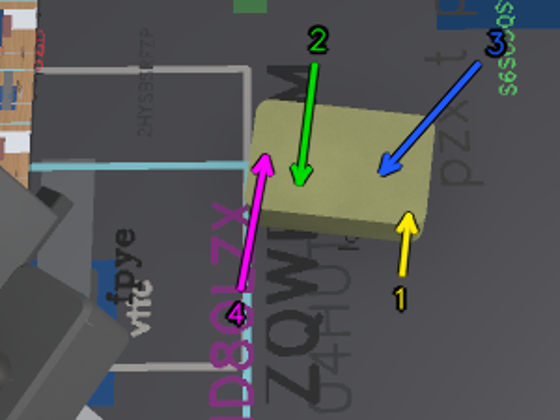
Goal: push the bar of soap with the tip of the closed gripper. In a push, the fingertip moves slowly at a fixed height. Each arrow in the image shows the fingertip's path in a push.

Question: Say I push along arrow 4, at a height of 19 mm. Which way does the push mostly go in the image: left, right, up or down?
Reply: up

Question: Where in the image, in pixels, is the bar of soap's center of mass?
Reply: (340, 171)

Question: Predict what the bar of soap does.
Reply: It slides, and turns clockwise by about 25° (seen from above).
